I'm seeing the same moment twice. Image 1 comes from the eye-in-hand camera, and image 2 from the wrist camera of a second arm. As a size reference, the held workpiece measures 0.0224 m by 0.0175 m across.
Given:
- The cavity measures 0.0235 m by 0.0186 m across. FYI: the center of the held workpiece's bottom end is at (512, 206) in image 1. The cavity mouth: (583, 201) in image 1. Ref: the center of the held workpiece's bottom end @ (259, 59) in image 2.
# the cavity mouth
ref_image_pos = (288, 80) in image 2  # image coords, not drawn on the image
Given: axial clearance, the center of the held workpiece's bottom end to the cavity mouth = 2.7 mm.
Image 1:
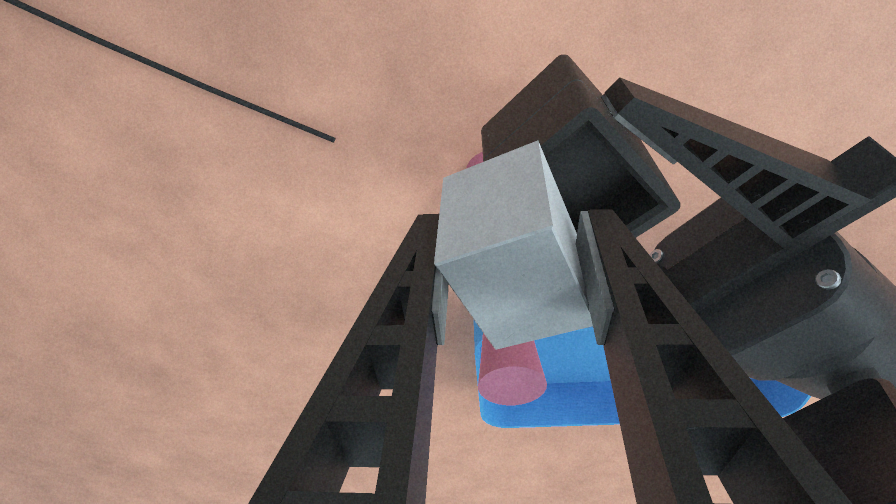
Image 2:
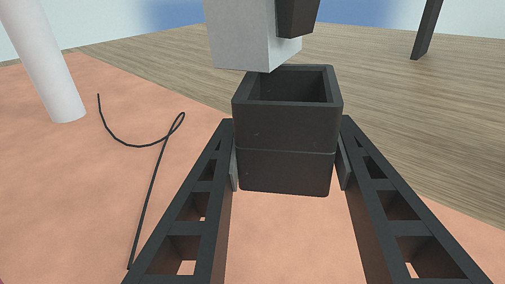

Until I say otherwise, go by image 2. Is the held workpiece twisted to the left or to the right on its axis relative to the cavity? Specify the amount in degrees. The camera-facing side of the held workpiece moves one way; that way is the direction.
Left, 20°
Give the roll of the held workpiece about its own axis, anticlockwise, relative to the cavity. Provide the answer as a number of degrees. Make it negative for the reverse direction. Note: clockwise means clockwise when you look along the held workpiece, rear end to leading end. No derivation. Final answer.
-20
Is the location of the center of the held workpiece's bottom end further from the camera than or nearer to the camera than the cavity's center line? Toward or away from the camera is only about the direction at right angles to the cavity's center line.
Further
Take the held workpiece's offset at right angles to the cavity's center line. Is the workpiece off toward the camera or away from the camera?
away from the camera
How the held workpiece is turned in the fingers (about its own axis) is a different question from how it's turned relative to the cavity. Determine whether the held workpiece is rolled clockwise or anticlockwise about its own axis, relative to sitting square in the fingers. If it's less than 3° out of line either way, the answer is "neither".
Anticlockwise
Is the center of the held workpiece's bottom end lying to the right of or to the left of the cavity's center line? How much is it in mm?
Left, 8.0 mm
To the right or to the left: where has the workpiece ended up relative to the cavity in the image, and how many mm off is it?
To the left, 8.0 mm
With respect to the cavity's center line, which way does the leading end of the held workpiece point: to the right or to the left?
Right
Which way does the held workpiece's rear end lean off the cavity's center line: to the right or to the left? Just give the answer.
Left
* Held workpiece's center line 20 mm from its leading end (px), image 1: (519, 285)
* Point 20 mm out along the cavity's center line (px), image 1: (609, 273)
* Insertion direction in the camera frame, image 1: [0.02, -0.65, 0.76]
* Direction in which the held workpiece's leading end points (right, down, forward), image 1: [0.05, -0.68, 0.73]
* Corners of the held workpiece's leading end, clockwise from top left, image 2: (213, 68), (252, 48), (301, 50), (269, 73)
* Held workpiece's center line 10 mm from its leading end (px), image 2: (257, 22)
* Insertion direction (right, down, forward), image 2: [0.04, 0.84, 0.55]
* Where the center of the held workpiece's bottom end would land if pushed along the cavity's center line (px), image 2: (260, 68)
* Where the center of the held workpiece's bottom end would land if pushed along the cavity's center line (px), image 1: (511, 198)
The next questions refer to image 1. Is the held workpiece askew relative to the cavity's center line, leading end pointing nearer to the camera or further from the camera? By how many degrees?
Nearer, 1°
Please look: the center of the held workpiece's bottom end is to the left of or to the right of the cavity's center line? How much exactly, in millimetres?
Left, 12.7 mm
